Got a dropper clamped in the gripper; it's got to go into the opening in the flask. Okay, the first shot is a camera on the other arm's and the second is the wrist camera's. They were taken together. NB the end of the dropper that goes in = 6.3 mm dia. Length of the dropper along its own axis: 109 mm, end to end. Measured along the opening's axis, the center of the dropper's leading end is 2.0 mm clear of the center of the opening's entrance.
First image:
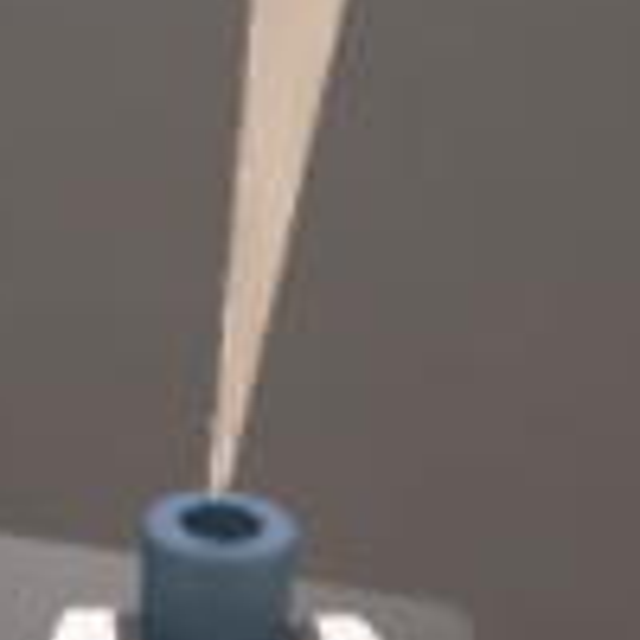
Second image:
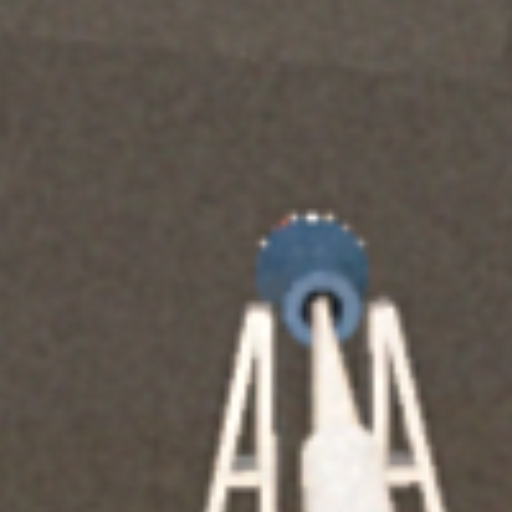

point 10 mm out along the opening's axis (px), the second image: [323, 316]
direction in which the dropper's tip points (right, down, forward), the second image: [0.02, -0.43, 0.90]
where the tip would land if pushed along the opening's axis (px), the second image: [319, 301]
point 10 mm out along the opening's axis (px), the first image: [231, 402]
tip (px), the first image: [217, 490]
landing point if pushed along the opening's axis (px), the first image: [215, 514]
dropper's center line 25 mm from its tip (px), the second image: [329, 370]
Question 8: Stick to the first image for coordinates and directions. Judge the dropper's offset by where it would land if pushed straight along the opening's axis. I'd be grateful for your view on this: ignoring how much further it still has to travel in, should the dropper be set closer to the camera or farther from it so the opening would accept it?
closer
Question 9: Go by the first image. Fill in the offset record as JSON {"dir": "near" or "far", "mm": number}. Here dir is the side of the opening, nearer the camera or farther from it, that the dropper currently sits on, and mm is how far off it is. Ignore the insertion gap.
{"dir": "far", "mm": 1}
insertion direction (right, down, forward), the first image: [-0.04, 0.92, 0.39]
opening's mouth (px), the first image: [221, 522]
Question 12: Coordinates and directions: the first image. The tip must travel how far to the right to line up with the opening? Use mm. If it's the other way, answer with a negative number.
0
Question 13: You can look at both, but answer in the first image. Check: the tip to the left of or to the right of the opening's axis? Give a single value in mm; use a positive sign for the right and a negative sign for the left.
0
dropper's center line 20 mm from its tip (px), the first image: [251, 281]
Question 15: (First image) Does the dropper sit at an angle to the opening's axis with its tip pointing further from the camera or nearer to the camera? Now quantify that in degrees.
16° further
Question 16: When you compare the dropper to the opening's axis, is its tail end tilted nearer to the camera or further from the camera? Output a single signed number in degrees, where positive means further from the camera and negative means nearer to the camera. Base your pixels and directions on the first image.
-16
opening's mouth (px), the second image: [322, 310]
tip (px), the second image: [320, 302]
